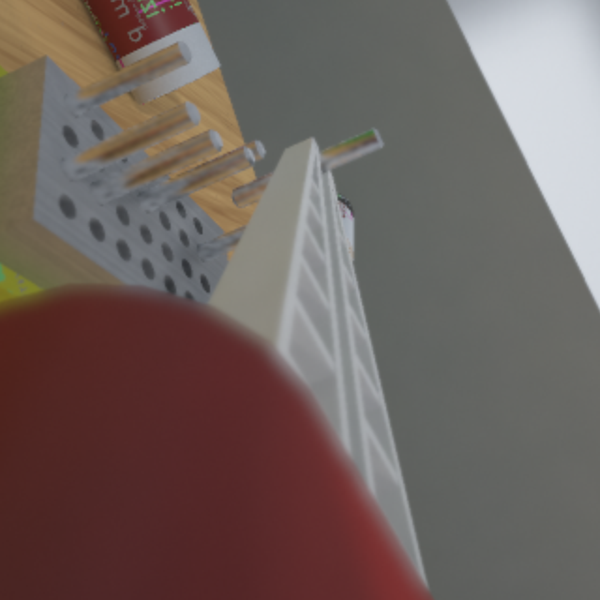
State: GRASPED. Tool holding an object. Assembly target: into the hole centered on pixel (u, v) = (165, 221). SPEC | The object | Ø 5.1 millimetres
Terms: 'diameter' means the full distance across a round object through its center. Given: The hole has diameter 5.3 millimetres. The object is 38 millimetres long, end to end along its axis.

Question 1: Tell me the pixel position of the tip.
(234, 200)
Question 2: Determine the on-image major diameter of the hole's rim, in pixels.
21 px
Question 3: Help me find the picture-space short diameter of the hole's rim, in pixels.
8 px
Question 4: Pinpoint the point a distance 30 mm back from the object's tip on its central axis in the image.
(347, 151)
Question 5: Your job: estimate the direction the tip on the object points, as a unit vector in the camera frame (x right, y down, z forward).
[-0.90, 0.40, 0.15]
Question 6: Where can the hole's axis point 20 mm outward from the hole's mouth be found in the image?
(235, 190)
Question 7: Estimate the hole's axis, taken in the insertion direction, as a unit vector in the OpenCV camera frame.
[-0.90, 0.40, 0.15]
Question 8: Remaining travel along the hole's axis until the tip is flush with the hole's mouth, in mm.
20 mm
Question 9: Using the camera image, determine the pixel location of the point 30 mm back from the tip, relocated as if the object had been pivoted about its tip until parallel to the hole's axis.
(347, 151)
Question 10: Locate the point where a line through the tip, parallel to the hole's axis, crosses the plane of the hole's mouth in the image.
(163, 230)
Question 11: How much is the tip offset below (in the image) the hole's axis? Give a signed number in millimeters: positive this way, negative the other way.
2
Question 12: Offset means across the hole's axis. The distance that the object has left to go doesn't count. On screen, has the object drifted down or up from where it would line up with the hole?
Down
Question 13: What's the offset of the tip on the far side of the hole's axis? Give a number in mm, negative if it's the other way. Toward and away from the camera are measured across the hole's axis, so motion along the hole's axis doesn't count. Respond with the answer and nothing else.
-4
